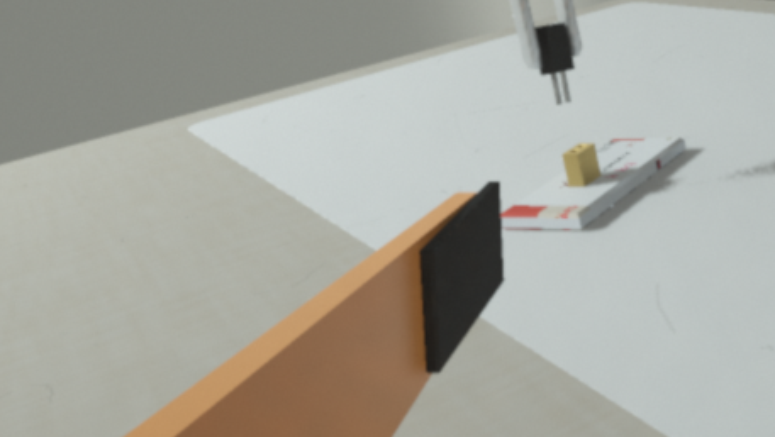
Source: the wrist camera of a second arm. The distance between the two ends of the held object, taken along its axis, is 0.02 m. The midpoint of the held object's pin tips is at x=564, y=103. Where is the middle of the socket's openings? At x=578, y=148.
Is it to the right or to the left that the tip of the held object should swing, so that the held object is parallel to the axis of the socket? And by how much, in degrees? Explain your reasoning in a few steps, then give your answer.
Tip at x=564, y=103
20 mm back along its center line: x=548, y=24
If it were straight, that would be at x=547, y=26
The difference has a component of 1.6 px to the right
At about 4.11 px/mm, that's 1.6 / 4.11 = 0.4 mm
Its rear end leans asin(0.4 / 20) = 1° that way, so its tip points to the left
Final answer: right, 1 deg
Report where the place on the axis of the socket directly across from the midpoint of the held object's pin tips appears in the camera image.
x=568, y=101
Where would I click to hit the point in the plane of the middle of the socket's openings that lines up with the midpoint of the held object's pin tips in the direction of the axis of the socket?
x=574, y=151
